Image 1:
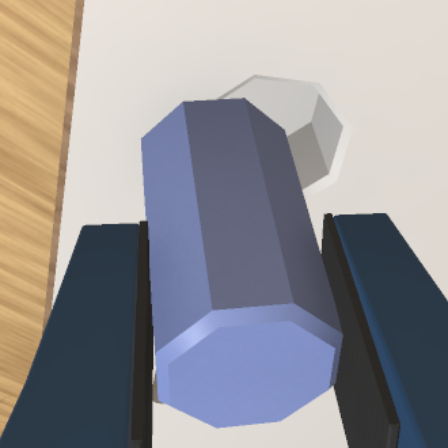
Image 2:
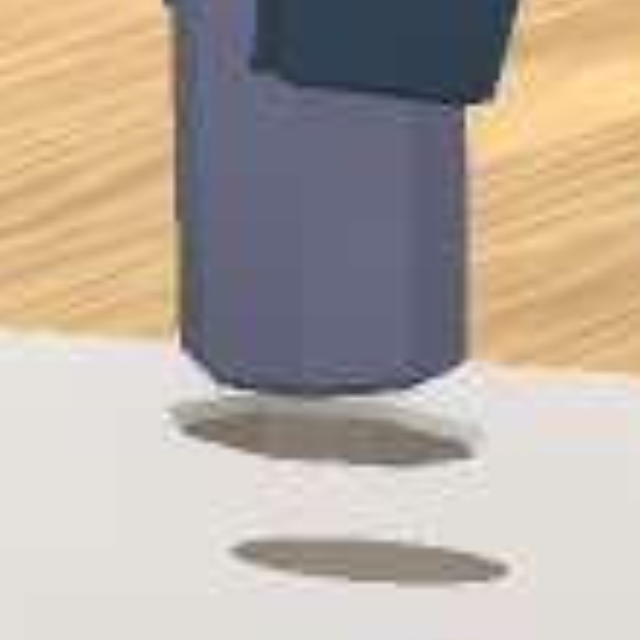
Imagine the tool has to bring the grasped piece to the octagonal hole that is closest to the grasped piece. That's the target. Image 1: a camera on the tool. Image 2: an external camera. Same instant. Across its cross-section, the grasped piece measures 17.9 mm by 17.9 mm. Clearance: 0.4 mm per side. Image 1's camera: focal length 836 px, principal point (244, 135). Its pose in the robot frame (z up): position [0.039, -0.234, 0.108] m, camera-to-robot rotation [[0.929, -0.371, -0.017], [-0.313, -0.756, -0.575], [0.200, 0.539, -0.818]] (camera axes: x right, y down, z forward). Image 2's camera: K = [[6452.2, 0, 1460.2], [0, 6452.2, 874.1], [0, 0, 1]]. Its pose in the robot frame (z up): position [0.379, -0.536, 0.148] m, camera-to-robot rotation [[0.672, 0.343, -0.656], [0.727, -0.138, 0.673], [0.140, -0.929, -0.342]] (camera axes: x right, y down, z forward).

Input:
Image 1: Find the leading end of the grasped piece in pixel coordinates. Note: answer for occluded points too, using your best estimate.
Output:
(212, 151)

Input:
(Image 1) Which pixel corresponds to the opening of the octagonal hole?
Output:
(270, 147)

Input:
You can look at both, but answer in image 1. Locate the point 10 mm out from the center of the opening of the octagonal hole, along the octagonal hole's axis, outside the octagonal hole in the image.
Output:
(281, 191)

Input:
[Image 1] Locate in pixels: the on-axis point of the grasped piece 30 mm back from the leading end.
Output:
(245, 341)

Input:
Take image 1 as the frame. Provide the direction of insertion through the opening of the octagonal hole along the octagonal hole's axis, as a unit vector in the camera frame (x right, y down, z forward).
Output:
[-0.11, -0.53, 0.84]

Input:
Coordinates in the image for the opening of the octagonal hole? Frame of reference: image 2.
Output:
(330, 429)

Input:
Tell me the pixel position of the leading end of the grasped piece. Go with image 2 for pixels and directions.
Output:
(324, 366)

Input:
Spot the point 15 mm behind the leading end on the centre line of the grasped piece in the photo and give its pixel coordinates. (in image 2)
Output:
(320, 146)

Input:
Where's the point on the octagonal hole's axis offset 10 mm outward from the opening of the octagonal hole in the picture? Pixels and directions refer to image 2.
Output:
(341, 280)

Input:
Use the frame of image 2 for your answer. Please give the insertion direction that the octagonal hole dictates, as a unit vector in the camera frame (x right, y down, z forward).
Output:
[-0.12, 0.96, 0.26]

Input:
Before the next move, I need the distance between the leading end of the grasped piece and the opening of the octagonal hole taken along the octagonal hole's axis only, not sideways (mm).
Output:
3 mm

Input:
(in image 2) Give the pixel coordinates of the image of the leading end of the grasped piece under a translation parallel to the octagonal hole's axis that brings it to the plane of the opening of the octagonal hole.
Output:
(321, 404)

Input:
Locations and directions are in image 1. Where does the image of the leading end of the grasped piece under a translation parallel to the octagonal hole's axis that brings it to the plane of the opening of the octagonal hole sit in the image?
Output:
(210, 140)

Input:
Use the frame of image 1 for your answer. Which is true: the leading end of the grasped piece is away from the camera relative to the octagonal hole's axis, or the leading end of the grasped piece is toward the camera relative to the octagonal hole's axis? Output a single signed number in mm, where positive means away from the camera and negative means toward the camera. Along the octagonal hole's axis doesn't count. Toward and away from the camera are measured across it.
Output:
-3

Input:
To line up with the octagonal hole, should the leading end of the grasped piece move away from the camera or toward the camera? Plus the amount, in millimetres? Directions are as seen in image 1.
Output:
away, 3 mm

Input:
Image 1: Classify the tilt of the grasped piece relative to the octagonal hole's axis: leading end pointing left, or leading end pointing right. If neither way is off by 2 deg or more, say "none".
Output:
none

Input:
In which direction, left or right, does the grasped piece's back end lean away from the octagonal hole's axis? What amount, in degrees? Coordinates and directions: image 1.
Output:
right, 1 deg

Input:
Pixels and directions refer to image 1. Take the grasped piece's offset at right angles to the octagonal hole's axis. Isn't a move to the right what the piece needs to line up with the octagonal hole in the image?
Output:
Yes

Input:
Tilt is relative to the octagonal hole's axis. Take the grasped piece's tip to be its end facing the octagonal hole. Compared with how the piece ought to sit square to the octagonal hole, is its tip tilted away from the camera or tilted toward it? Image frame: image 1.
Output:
Toward it
